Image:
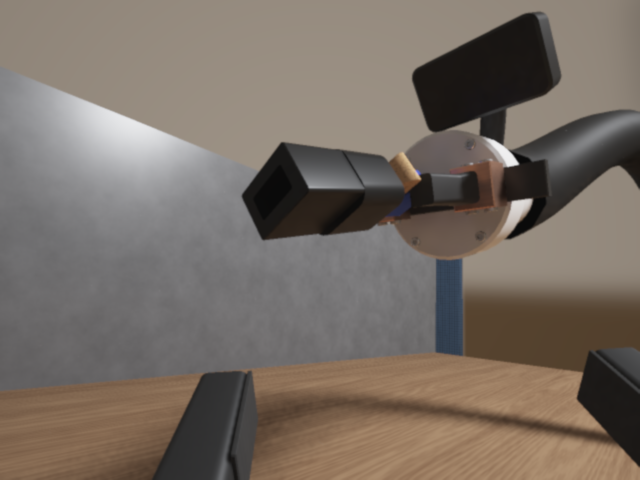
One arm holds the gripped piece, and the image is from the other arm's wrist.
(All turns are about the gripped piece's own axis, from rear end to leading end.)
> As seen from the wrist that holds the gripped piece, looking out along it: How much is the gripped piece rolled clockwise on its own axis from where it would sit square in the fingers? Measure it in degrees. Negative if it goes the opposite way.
28
